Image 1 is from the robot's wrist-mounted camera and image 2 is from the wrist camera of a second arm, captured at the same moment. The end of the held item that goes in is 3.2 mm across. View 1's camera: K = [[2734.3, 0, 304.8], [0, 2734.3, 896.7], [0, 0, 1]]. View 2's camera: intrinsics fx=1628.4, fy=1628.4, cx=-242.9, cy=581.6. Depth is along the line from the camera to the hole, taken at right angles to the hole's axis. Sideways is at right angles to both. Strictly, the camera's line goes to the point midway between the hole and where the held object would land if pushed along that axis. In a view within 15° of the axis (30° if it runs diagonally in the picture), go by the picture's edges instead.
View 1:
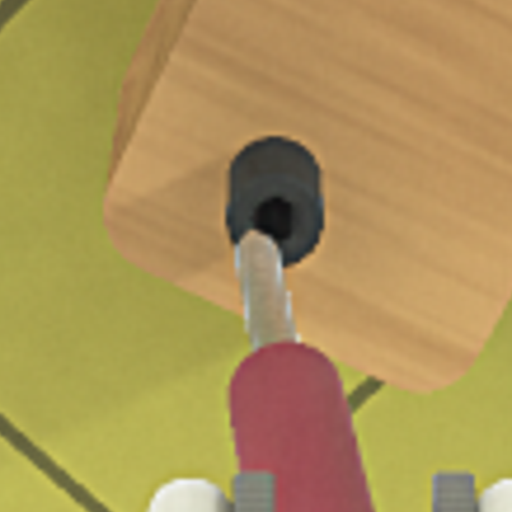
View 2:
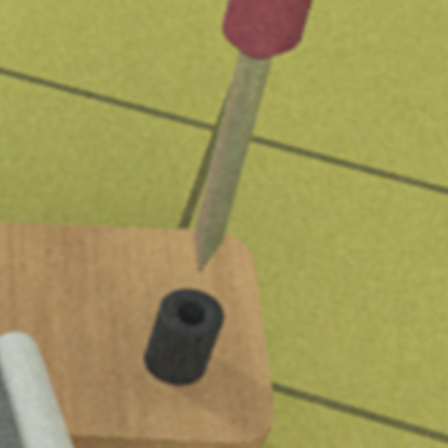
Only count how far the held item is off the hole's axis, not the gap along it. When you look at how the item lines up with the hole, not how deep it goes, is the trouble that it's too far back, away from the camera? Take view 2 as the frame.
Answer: No
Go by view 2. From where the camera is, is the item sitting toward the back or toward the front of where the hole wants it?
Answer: front
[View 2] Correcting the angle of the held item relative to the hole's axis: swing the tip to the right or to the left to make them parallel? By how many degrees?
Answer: left, 3°
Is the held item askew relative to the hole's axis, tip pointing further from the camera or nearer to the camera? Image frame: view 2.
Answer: nearer
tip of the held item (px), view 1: [251, 232]
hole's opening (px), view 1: [275, 222]
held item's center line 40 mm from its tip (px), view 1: [298, 458]
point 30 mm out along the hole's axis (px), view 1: [276, 374]
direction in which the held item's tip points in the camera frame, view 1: [-0.09, -0.55, 0.83]
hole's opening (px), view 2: [192, 310]
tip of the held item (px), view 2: [199, 270]
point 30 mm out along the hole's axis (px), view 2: [261, 108]
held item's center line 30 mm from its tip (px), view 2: [261, 34]
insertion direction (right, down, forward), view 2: [0.00, 0.52, 0.85]
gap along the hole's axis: 9.5 mm
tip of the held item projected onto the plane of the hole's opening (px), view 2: [180, 328]
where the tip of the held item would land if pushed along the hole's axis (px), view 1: [252, 189]
